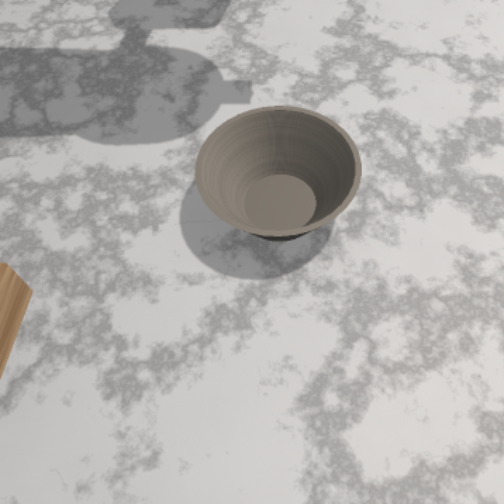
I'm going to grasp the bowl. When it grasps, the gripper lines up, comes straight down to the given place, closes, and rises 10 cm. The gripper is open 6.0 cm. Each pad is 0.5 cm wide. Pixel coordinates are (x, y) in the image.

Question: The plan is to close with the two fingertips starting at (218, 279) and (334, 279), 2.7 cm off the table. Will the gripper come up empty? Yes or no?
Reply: Yes
